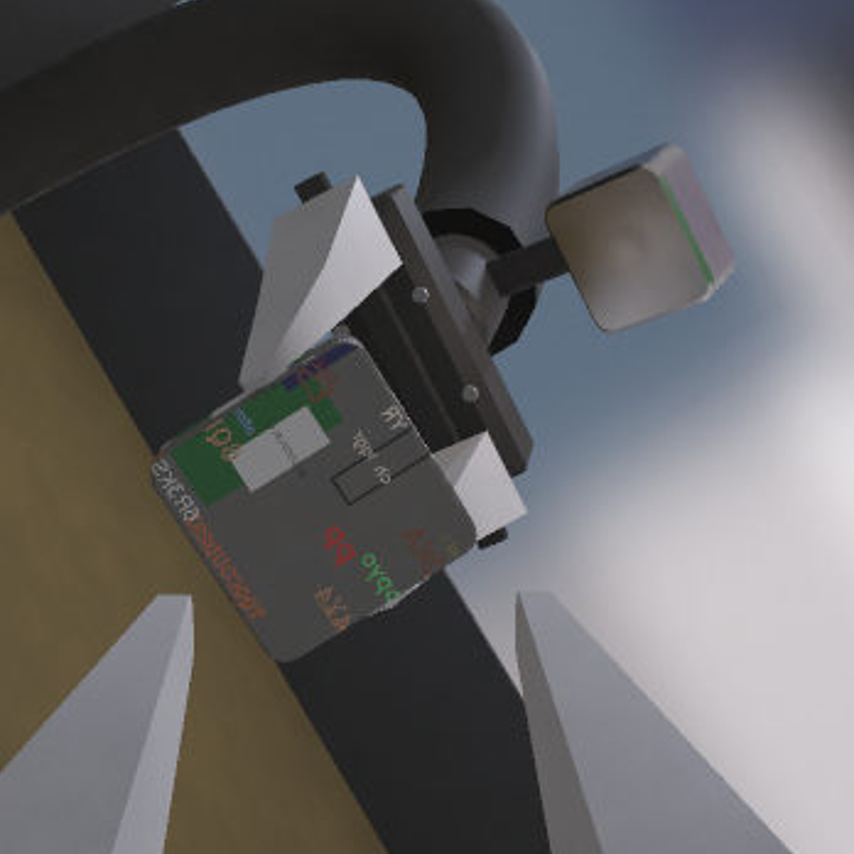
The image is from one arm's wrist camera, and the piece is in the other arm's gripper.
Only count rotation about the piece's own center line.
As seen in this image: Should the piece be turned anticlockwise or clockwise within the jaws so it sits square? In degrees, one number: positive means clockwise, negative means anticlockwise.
5.1

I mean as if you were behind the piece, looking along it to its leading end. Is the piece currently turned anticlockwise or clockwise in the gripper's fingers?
Clockwise

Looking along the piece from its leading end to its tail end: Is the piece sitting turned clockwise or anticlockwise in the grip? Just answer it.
Anticlockwise
